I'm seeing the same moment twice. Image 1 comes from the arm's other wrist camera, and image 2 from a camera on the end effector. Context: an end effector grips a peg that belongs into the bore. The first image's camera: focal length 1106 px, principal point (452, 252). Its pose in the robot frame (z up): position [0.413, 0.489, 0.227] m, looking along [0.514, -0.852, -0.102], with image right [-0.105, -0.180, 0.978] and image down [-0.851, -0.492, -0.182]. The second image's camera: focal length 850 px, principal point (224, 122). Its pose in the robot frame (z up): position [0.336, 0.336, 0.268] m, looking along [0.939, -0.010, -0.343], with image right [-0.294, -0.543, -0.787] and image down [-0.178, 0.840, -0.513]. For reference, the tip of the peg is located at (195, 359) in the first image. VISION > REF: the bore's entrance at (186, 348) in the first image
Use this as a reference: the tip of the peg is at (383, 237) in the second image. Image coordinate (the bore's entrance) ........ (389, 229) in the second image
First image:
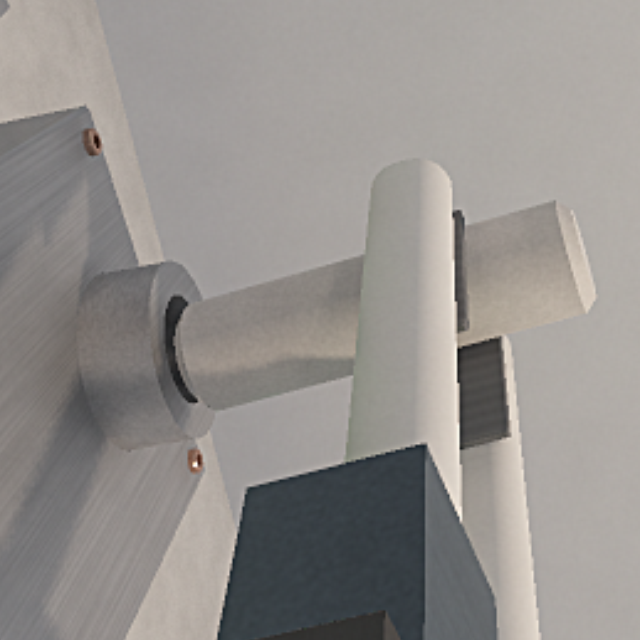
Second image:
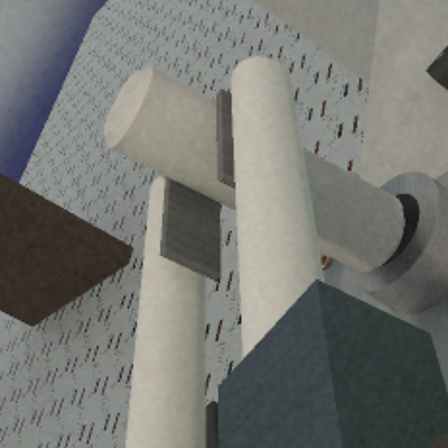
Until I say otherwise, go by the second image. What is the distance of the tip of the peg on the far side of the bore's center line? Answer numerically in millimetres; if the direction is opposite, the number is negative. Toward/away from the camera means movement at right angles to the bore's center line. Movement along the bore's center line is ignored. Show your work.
The second image: leading end at (383, 237), bore at (389, 229)
The first image: leading end at (195, 359), bore at (186, 348)
Let g be the gap along the axis, d the offset away from the second image's camera, and s the offset downward in the second image
s ≈ 2.1 mm
In the second image it looks 0.2 mm out along the axis: 0.84 g + 0.55 d = 0.2
In the first image it looks 2.0 mm across the axis (down is positive): -0.88 d - 0.48 s = 2.0
Solving: g = 2.5 mm, d = -3.4 mm
So: -3.4

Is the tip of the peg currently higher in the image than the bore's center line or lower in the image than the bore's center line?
lower

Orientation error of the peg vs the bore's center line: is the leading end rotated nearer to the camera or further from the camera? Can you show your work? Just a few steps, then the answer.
If it were straight, the peg would be seen about 57° from end-on
It's seen about 60° from end-on
Its rear end leans 60 - 57 = 3° further from the camera, so its leading end points nearer to the camera
So: nearer

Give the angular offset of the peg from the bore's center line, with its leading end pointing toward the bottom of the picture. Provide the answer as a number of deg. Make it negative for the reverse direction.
-5
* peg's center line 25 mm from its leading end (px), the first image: (340, 319)
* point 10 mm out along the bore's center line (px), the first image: (244, 338)
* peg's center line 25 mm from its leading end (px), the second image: (288, 188)
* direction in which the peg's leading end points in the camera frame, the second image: [0.85, 0.44, 0.30]
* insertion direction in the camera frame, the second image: [0.79, 0.51, 0.34]
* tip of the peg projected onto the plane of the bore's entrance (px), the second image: (391, 242)
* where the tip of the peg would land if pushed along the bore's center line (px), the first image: (180, 362)

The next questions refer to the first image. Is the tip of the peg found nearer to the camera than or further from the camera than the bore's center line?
nearer

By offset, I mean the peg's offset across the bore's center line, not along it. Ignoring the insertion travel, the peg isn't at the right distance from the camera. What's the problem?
It's too close to the camera.
